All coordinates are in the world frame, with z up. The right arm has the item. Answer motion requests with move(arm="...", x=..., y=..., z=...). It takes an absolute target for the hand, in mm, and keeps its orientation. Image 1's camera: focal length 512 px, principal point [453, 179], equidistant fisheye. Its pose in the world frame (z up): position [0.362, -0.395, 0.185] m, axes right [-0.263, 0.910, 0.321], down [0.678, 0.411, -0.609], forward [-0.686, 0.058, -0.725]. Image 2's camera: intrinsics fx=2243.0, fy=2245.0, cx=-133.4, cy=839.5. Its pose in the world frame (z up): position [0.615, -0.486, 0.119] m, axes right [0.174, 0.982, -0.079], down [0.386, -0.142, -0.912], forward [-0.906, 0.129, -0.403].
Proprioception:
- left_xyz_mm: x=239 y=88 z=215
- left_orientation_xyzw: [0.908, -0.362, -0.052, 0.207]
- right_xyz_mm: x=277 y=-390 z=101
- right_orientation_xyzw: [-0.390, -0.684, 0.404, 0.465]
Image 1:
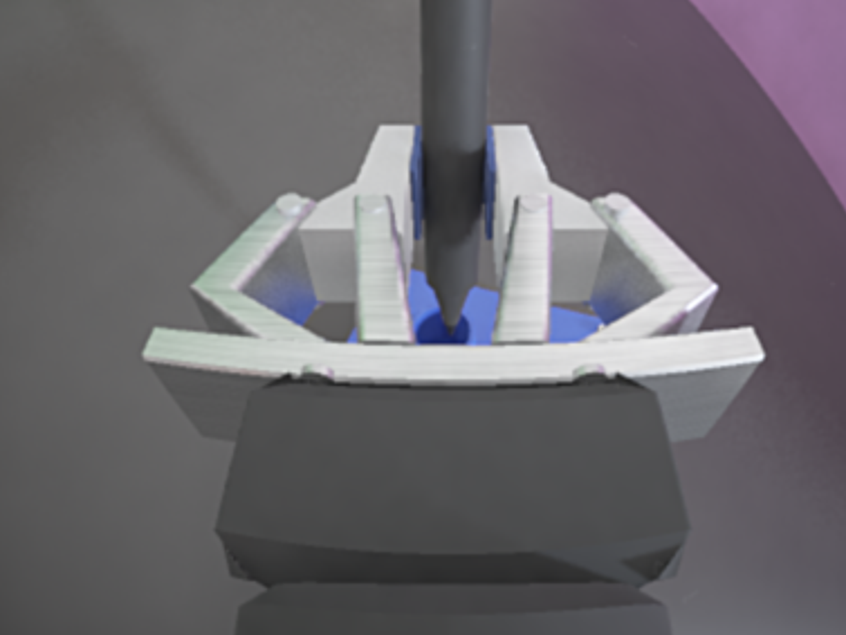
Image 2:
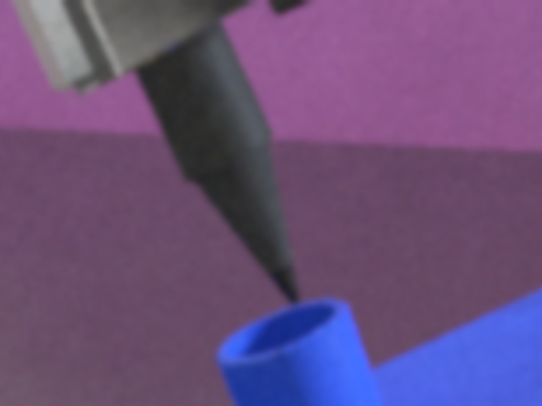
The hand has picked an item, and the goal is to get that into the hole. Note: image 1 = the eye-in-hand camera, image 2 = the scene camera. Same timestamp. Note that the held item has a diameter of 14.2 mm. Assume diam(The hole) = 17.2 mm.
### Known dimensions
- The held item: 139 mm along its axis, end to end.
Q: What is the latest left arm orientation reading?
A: [0.908, -0.362, -0.052, 0.207]
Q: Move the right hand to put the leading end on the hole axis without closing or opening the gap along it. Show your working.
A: Now at x=277 y=-390 z=101
Move by x=-2 y=-3 z=-1
x: 277 - 2 = 275
y: -390 - 3 = -393
z: 101 - 1 = 100
Final answer: move(arm="right", x=275, y=-393, z=100)
